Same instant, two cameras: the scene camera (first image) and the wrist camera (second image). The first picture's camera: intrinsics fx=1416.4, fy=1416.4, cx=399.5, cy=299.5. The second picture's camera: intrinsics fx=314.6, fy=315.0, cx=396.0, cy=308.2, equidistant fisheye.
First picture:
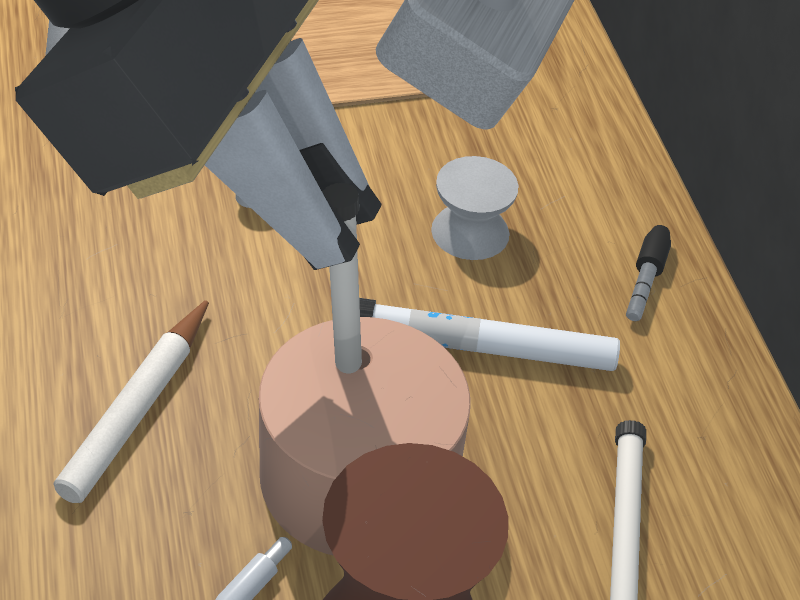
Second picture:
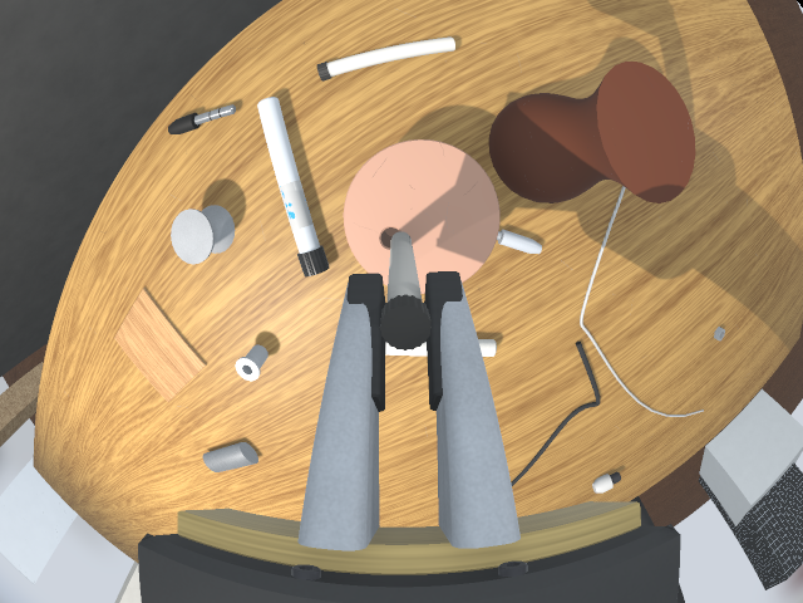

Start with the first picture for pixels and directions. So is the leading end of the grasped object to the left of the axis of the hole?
yes
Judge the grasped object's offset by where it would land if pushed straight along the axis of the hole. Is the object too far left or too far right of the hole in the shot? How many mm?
Left, 2.6 mm
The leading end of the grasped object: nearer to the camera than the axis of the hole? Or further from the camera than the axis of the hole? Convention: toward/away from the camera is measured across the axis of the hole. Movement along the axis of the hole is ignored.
nearer
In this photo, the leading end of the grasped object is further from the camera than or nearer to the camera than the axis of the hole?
nearer
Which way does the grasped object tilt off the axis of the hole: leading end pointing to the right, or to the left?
right
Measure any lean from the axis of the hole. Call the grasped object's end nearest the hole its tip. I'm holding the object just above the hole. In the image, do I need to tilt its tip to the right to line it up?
No
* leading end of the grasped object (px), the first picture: [348, 364]
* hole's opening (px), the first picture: [356, 357]
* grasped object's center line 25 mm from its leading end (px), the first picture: [346, 314]
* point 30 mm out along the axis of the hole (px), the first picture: [360, 298]
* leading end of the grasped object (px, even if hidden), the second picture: [401, 240]
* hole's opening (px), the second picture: [391, 238]
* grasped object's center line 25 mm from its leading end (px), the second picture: [402, 257]
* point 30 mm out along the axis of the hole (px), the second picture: [388, 251]
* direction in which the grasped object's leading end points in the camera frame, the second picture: [0.00, -0.44, 0.90]
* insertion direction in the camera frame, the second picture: [0.02, -0.38, 0.93]
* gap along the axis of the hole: 0.5 mm
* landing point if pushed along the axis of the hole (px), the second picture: [401, 240]
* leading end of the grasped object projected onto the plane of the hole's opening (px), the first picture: [348, 365]
